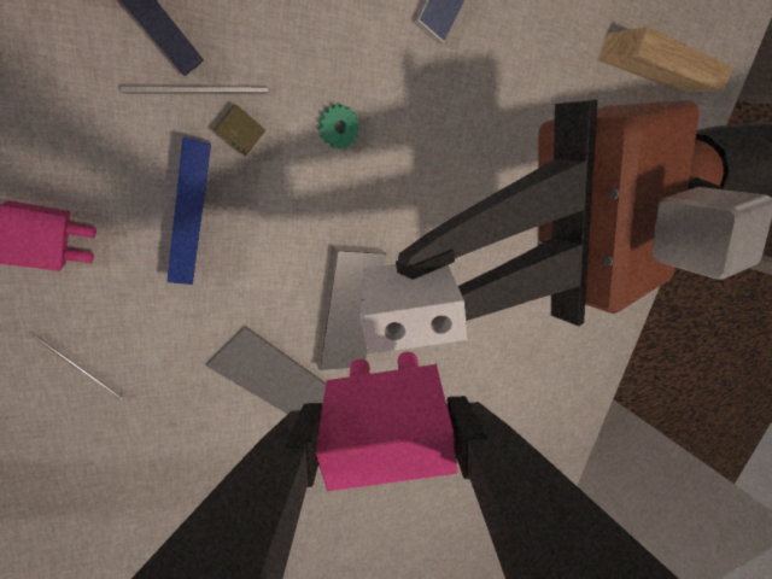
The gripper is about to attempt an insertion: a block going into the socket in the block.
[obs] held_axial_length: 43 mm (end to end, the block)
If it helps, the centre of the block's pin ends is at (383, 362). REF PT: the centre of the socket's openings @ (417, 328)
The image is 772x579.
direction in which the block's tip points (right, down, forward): [-0.03, -0.42, 0.91]
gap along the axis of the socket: 0.0079 m
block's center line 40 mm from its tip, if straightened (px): (386, 455)
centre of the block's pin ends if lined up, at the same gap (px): (420, 340)
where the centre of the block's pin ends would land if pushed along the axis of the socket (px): (383, 349)

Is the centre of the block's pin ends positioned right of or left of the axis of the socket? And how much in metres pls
left, 0.0130 m

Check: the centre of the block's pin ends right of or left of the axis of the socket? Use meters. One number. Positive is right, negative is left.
-0.0130

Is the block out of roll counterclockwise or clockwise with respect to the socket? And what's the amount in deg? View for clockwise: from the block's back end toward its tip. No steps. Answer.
0°

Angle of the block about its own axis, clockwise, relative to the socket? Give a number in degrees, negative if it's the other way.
0

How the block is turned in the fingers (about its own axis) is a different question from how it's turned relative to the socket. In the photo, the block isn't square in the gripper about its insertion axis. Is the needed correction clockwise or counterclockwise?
Clockwise

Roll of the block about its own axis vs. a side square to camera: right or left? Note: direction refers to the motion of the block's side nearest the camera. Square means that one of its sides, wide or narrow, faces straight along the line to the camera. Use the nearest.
left

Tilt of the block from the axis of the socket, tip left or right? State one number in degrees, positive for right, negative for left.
0

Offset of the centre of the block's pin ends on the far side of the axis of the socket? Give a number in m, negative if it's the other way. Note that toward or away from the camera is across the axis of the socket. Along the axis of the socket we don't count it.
0.0073

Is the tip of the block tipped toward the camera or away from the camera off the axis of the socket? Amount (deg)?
0°
